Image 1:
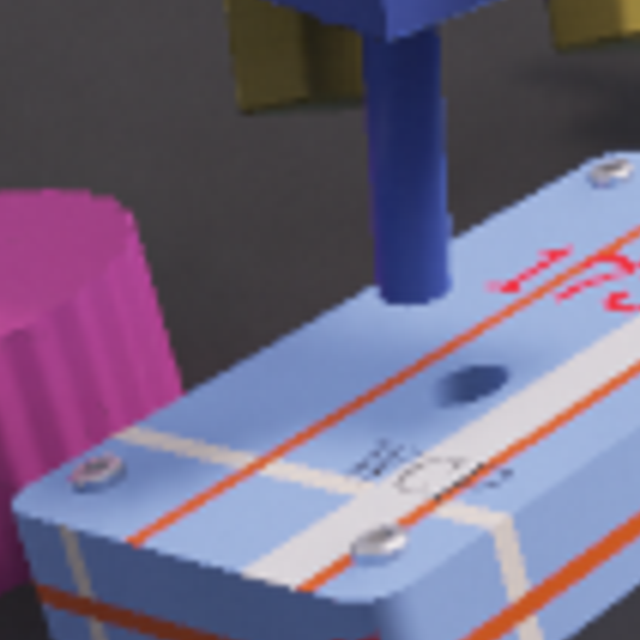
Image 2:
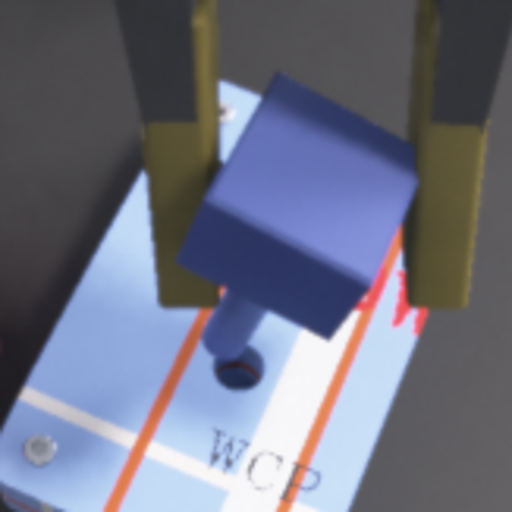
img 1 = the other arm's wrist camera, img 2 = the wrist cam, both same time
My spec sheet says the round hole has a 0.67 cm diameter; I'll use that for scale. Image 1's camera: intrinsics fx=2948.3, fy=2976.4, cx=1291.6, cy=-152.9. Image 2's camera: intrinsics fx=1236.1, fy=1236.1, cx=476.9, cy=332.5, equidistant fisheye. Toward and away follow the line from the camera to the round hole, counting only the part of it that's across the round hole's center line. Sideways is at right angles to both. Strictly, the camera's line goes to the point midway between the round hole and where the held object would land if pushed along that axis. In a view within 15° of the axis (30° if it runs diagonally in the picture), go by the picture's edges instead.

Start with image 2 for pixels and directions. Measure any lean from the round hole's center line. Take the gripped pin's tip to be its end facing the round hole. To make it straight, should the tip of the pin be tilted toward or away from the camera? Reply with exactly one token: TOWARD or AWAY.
AWAY
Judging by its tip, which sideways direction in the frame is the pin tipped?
Left
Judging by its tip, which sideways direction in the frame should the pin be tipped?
Right
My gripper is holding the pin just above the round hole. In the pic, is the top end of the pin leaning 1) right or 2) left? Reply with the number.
1
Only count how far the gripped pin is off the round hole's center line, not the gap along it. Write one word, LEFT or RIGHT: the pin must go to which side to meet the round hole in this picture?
RIGHT
